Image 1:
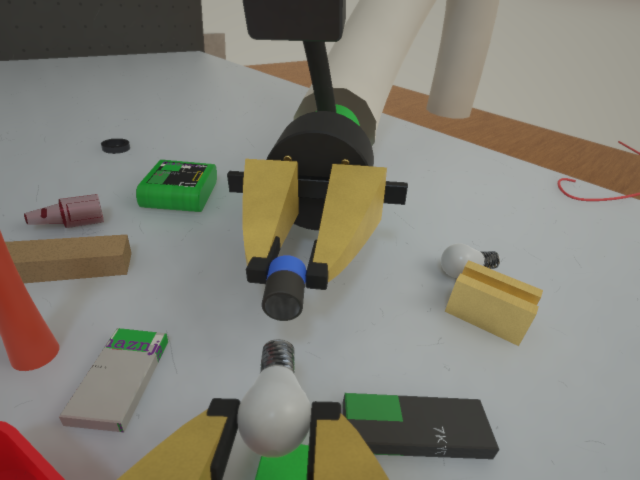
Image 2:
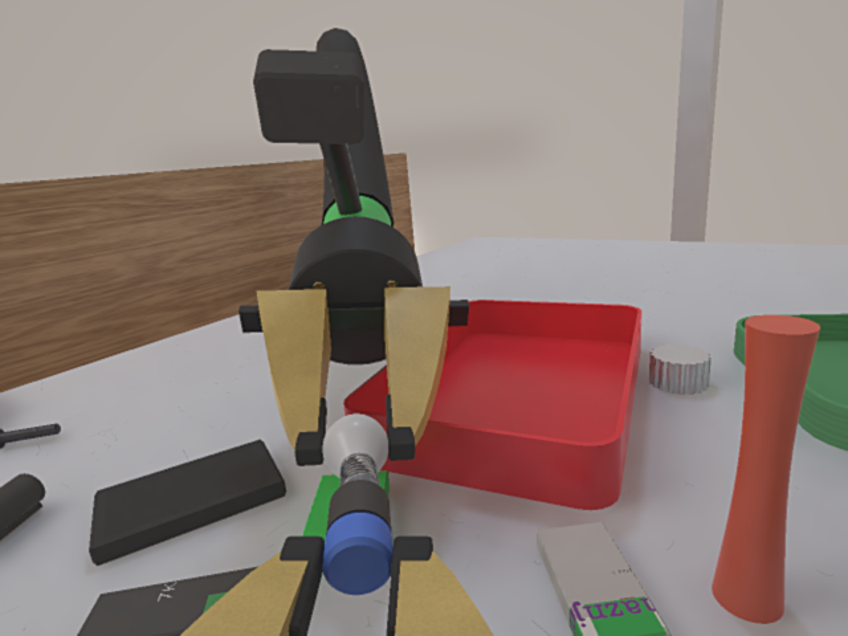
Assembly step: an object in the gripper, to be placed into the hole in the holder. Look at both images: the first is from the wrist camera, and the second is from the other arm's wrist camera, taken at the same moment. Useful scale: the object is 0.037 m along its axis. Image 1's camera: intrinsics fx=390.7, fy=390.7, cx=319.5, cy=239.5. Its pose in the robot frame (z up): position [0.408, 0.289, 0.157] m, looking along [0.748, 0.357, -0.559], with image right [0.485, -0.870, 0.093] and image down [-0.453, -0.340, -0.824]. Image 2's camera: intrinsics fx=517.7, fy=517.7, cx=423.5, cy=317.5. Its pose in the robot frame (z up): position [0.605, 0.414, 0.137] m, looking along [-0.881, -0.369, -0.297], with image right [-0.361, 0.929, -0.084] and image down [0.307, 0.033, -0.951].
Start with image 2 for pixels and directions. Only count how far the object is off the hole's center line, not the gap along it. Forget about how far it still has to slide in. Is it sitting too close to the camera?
No
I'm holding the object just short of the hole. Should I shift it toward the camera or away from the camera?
I should shift it toward the camera.
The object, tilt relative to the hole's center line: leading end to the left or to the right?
Right
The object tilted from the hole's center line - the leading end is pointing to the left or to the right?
Right
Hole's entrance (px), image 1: (282, 307)
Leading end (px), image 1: (278, 349)
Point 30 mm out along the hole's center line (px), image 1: (271, 372)
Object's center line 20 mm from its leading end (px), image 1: (275, 398)
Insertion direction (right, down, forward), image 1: [0.03, -0.57, 0.82]
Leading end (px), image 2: (360, 490)
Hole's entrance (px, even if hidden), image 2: (359, 505)
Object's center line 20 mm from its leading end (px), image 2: (356, 456)
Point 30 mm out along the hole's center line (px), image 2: (360, 448)
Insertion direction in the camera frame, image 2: [0.11, 0.27, -0.96]
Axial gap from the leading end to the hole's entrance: 15.4 mm
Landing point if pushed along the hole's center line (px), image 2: (360, 524)
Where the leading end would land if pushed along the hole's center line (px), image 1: (283, 318)
